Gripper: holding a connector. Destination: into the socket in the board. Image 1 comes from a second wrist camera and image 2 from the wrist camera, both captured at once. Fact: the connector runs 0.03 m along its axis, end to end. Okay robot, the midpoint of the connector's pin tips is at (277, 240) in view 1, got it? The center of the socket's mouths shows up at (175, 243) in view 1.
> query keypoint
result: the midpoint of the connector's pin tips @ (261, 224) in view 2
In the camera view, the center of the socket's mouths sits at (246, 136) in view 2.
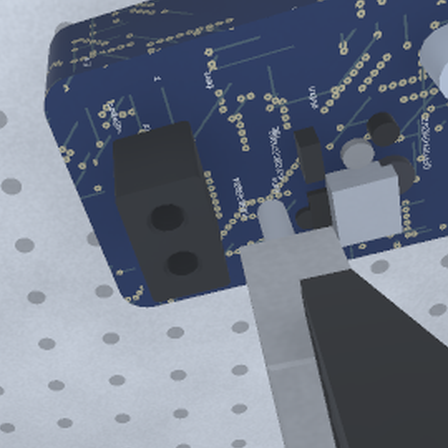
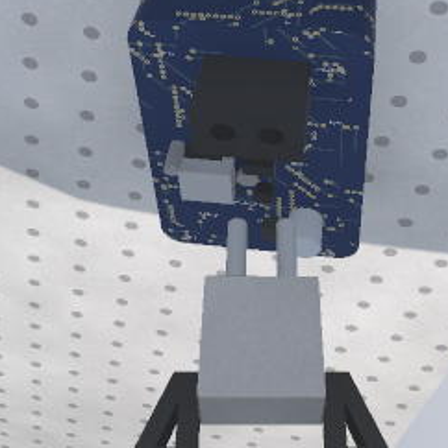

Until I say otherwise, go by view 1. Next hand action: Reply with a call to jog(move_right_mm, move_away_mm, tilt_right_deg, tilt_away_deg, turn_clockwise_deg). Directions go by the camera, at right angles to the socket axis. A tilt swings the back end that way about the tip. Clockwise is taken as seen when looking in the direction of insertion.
jog(-12.0, 3.9, 0, 8, -2)
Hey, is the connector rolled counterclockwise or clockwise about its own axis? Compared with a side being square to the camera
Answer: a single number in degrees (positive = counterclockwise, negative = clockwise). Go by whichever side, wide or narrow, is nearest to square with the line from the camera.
-6
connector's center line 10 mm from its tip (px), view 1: (293, 291)
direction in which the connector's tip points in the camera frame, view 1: [0.01, -0.54, 0.84]
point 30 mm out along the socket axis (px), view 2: (213, 305)
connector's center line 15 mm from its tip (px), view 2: (261, 308)
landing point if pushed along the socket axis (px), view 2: (267, 185)
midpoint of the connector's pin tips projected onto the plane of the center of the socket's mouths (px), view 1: (264, 199)
